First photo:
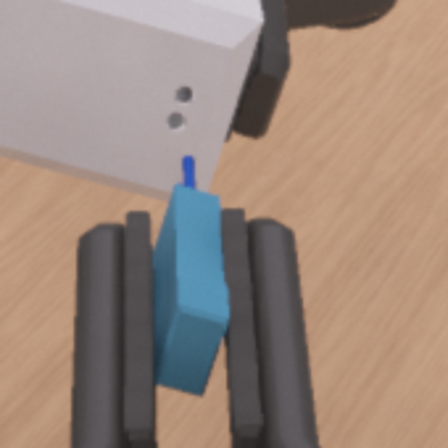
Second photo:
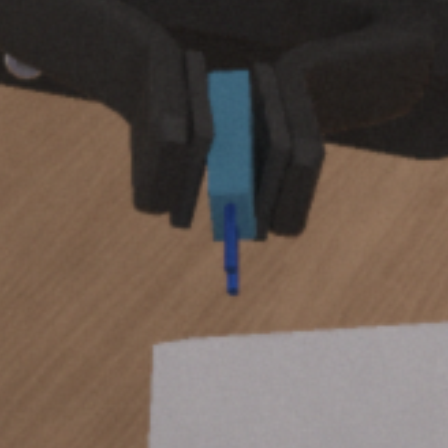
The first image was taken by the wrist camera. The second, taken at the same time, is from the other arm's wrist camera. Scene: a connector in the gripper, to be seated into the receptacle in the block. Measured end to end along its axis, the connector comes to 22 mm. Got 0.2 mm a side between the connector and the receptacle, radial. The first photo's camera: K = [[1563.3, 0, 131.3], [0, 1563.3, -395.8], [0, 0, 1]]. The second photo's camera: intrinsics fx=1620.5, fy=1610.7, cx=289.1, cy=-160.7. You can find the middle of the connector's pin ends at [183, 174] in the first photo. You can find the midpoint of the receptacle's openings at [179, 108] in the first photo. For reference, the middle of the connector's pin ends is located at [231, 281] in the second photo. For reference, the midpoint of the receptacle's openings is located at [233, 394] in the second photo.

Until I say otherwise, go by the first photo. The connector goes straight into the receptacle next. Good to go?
Yes. It's lined up and straight, so guide it straight in.
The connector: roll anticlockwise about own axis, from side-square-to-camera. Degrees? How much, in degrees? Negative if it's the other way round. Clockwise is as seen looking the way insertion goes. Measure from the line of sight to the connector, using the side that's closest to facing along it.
-19
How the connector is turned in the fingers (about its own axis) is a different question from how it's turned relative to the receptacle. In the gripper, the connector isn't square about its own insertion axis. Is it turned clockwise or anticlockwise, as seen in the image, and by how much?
clockwise, 19°
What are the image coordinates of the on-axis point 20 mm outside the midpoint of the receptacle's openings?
[185, 238]
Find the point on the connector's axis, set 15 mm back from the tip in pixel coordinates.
[188, 287]
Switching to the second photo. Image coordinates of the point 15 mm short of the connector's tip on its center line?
[231, 150]
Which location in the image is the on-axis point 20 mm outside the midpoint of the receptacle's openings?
[232, 198]
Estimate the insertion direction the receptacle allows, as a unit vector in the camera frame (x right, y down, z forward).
[0.03, 0.55, -0.84]
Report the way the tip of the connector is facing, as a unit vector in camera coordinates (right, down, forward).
[0.03, 0.54, -0.84]
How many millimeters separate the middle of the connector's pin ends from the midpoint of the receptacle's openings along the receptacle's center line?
11 mm
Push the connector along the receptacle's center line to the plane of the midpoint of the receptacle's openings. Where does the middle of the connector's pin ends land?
[232, 394]
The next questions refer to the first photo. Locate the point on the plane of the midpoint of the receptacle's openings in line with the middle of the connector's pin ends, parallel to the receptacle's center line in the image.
[181, 108]
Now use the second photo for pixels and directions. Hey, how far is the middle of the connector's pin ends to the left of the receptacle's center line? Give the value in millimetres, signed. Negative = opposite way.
0
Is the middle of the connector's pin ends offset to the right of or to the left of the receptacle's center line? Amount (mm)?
0 mm
